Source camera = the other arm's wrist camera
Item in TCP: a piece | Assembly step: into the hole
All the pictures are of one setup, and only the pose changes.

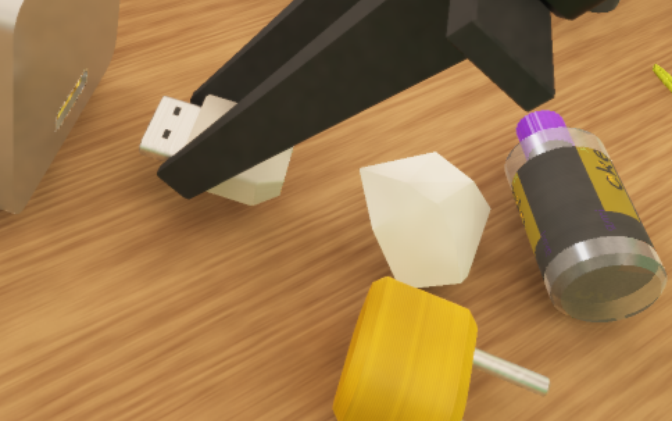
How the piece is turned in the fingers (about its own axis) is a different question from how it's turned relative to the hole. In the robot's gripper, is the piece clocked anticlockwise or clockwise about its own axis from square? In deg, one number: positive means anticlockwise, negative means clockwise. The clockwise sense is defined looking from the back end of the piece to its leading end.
0.0

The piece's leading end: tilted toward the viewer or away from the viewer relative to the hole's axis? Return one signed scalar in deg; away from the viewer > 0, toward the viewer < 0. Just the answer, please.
0.0

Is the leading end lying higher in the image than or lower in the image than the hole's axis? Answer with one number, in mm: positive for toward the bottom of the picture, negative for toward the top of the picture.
0.0

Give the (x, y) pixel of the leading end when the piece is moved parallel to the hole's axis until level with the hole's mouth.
[72, 99]

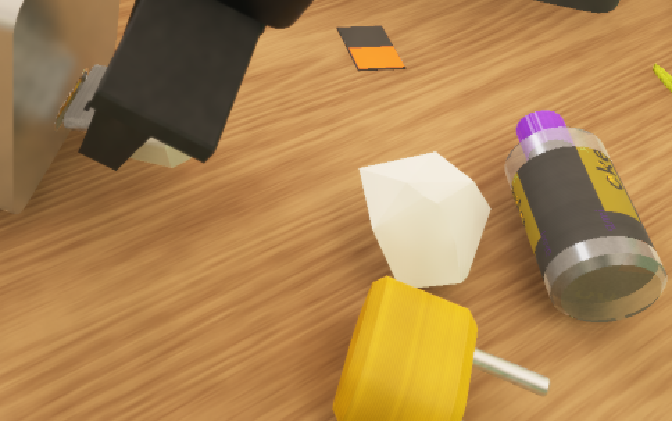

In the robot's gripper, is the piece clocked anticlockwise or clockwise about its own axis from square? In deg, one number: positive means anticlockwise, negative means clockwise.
-7.0

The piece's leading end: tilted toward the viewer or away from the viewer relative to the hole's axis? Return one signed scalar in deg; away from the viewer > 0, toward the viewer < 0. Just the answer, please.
14.4

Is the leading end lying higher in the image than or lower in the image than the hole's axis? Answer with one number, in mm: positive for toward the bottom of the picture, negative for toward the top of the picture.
-1.6

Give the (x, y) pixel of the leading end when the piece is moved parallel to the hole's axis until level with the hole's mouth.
[72, 92]

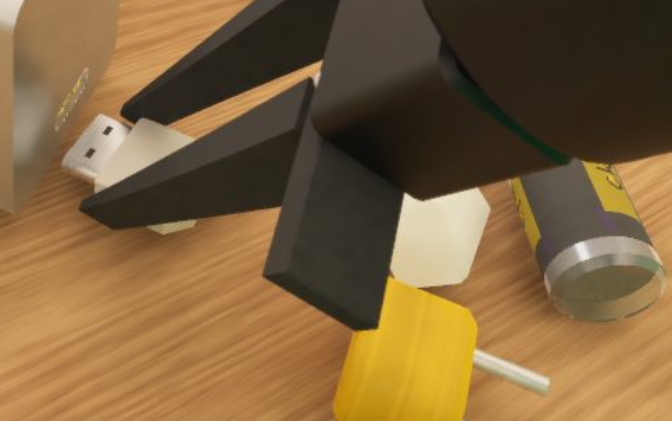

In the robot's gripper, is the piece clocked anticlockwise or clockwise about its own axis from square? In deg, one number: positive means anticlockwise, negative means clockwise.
-15.9

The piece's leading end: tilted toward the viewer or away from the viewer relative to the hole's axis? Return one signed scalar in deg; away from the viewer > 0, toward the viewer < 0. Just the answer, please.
5.9

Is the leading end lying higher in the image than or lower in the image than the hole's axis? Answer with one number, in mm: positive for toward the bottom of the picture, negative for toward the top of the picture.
10.1

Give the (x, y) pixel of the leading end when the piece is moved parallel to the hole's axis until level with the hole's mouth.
[61, 134]

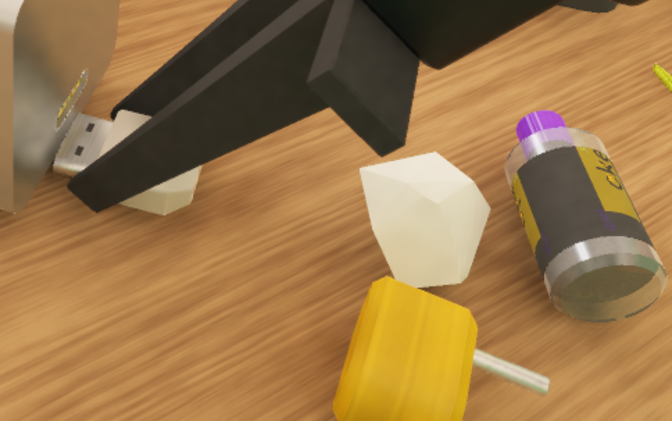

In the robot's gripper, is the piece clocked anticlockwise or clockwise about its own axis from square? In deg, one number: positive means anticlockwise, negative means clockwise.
0.1

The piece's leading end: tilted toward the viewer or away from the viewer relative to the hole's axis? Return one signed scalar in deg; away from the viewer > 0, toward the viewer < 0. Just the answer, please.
-1.6

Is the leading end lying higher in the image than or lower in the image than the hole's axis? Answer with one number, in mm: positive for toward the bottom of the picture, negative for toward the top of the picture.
11.6

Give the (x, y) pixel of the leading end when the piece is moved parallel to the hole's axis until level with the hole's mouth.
[63, 140]

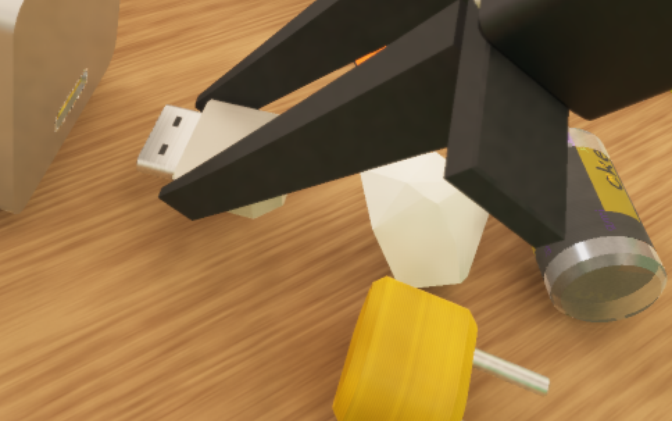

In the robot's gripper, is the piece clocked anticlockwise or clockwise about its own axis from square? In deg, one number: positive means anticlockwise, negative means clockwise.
-0.4

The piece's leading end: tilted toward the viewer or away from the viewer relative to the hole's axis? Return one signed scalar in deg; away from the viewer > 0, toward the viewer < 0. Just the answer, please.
12.0

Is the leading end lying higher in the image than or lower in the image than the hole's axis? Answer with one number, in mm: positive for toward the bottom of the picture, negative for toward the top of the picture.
3.3

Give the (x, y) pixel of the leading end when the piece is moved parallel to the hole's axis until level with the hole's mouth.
[62, 109]
